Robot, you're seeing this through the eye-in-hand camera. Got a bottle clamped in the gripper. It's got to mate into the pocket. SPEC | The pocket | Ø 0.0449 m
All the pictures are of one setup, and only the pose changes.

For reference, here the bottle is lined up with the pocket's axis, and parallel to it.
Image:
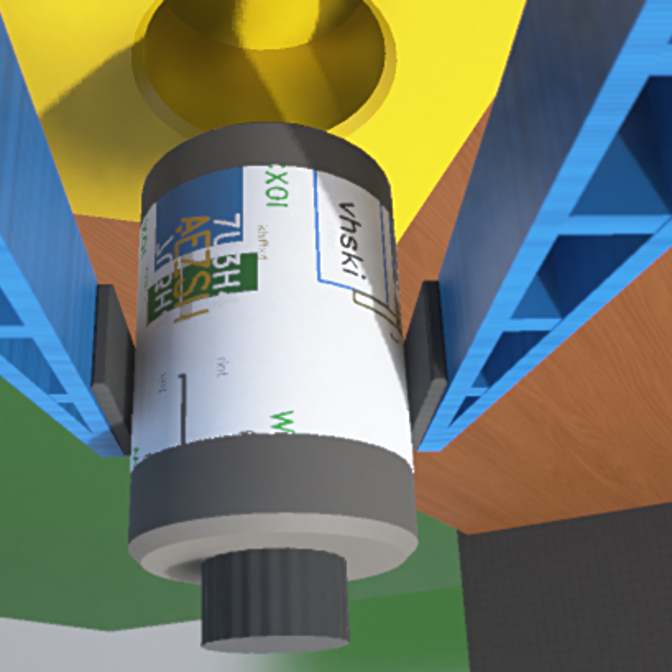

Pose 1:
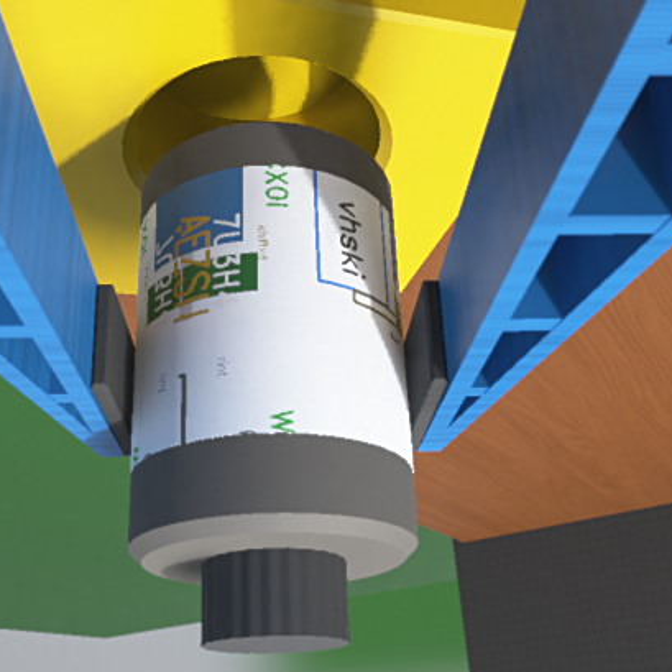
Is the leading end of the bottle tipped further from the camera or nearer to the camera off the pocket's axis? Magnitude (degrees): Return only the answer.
0°
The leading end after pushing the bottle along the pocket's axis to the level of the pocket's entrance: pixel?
(264, 146)
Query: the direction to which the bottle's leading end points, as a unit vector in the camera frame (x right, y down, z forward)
[-0.03, -0.94, 0.34]

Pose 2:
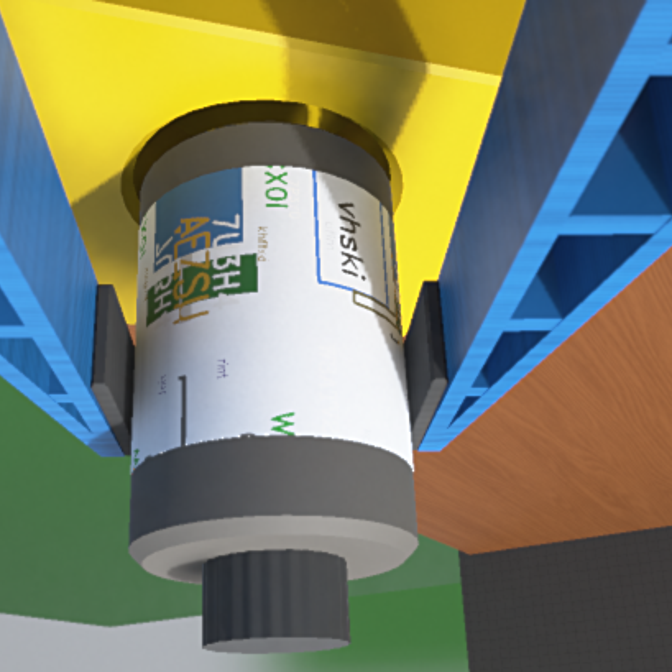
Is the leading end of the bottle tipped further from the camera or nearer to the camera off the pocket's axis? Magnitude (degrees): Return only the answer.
0°
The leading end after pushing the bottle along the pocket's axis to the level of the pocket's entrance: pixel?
(266, 196)
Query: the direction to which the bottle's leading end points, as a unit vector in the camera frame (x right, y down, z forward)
[-0.03, -0.94, 0.33]
